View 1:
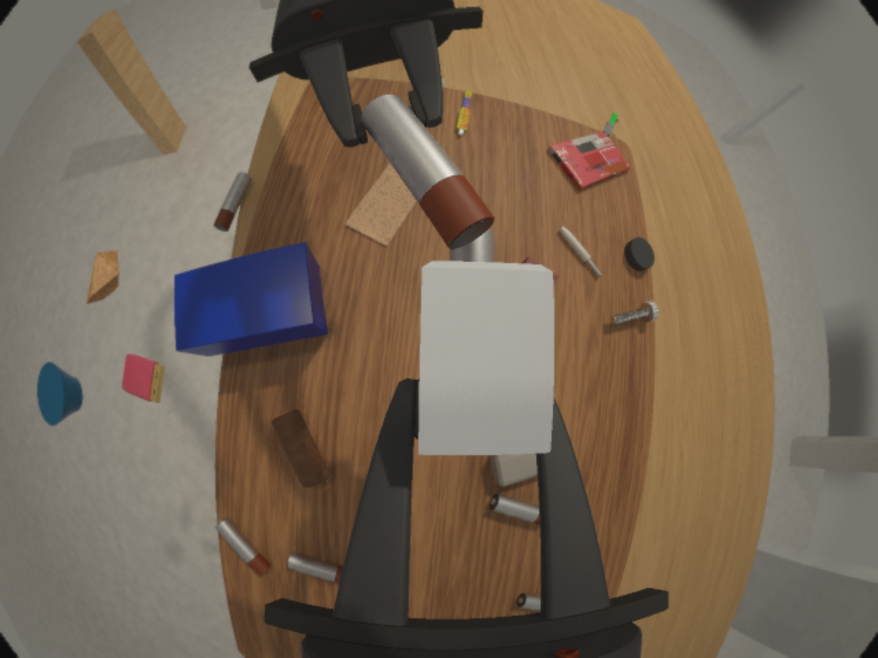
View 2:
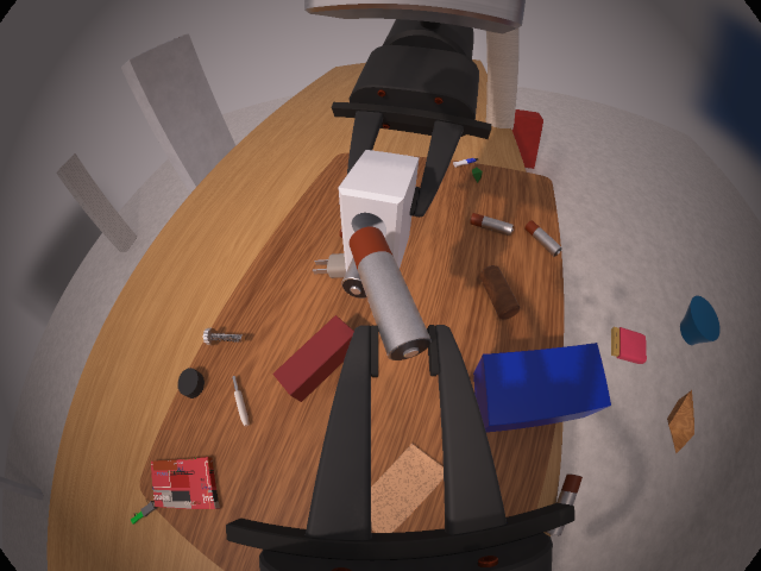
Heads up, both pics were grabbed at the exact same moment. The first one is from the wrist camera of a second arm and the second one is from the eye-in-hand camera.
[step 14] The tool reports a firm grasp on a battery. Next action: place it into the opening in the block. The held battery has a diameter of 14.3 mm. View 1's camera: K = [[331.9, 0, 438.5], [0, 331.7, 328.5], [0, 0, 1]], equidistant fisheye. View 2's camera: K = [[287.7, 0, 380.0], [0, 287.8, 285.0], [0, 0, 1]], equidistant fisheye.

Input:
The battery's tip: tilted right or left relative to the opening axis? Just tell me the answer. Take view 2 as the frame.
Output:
Left
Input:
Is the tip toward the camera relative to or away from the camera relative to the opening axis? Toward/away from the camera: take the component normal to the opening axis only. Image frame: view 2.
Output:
Toward
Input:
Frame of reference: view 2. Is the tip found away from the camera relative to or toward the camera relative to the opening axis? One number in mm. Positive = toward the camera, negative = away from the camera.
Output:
3.4
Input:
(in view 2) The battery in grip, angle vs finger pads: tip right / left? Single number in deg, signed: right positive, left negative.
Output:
-17
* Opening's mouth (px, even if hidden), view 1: (479, 278)
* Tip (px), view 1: (472, 234)
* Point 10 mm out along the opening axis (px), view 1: (479, 241)
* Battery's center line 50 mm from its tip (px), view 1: (381, 111)
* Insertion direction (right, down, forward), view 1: [-0.02, 1.00, -0.08]
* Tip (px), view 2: (366, 239)
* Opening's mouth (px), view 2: (368, 227)
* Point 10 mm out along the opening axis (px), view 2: (361, 242)
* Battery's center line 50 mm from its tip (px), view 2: (410, 350)
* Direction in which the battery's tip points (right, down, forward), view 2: [-0.30, -0.76, 0.57]
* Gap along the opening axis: 10.9 mm
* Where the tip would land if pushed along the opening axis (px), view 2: (373, 223)
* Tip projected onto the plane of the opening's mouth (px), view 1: (472, 275)
